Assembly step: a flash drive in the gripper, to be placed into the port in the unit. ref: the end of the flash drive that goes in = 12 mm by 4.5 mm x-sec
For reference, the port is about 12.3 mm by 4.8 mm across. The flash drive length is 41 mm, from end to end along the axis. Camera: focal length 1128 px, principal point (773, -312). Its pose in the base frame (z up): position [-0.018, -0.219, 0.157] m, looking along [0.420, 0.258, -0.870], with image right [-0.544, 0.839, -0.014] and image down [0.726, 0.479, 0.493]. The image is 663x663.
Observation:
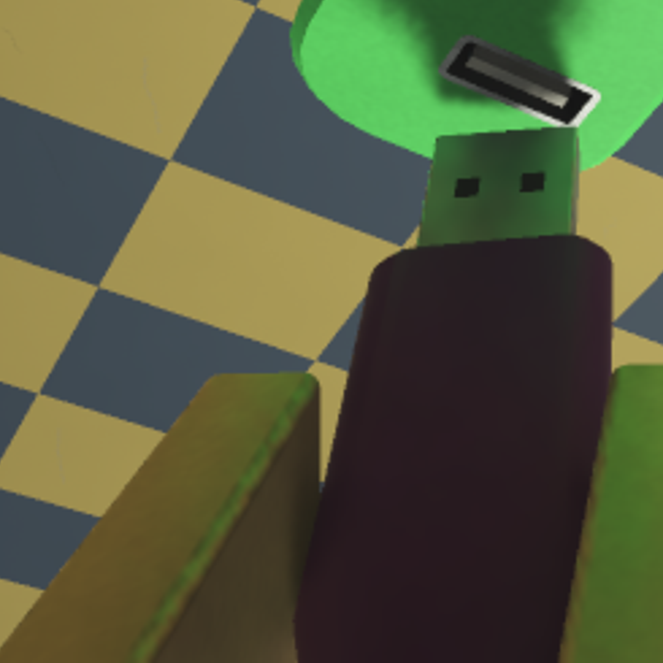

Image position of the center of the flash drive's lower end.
(509, 146)

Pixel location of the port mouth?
(520, 83)

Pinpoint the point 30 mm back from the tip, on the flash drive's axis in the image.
(463, 533)

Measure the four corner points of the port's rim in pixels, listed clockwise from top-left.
(468, 39), (594, 94), (569, 125), (444, 71)

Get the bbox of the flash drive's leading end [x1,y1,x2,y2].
[436, 123, 580, 169]

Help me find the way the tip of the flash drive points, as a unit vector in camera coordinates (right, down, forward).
[-0.11, -0.47, 0.88]

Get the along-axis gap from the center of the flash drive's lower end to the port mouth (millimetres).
3 mm

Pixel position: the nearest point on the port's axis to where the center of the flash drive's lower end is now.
(512, 113)

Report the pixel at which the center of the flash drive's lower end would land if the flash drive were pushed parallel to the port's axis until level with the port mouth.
(517, 116)

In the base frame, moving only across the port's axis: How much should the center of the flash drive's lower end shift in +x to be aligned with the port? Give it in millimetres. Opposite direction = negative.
-4

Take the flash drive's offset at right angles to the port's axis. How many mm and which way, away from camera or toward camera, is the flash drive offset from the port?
4 mm away from the camera.

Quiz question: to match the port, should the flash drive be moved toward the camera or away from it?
Toward it

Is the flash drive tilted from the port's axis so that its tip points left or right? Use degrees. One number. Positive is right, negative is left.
-6

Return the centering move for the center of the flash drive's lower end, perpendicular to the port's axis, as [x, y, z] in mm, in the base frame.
[-3.9, -1.7, 0.0]

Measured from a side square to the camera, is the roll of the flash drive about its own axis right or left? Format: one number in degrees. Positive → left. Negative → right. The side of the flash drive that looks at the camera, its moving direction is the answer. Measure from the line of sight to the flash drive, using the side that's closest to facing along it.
+10

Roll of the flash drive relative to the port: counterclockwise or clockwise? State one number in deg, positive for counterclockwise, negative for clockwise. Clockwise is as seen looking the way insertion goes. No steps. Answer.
+32

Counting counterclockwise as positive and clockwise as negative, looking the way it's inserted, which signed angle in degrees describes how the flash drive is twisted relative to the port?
32°

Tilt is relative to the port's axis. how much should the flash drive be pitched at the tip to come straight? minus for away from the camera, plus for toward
+3°

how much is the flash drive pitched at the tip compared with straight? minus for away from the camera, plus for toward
-3°

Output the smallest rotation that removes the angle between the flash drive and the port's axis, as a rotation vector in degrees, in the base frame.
[5, 5, 0]
